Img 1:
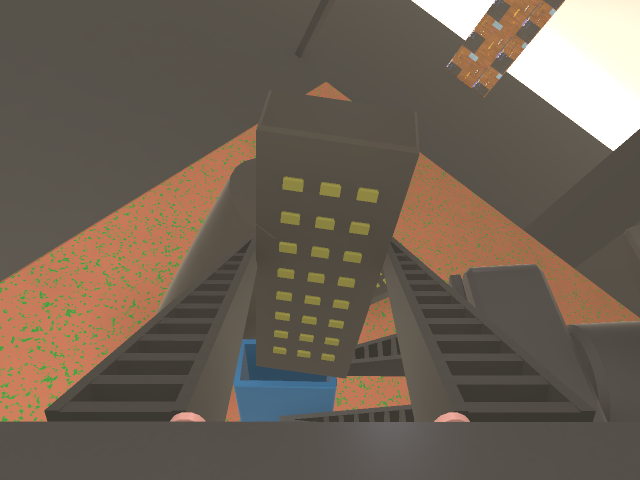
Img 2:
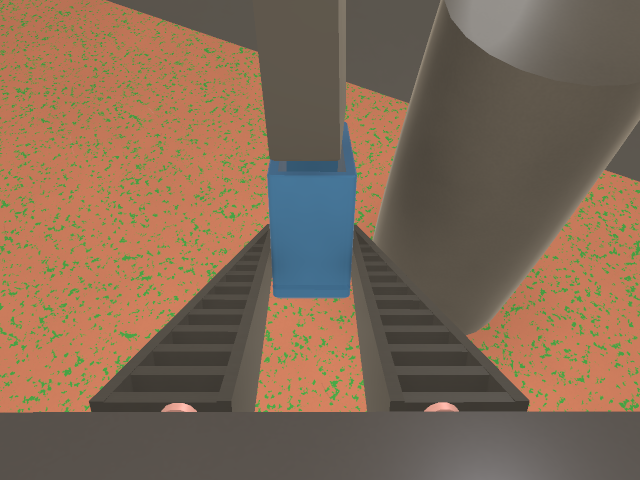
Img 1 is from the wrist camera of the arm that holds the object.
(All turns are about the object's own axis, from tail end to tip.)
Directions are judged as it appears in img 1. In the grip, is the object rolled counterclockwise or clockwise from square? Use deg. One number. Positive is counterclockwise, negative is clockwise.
-5.7
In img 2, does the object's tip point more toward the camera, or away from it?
away
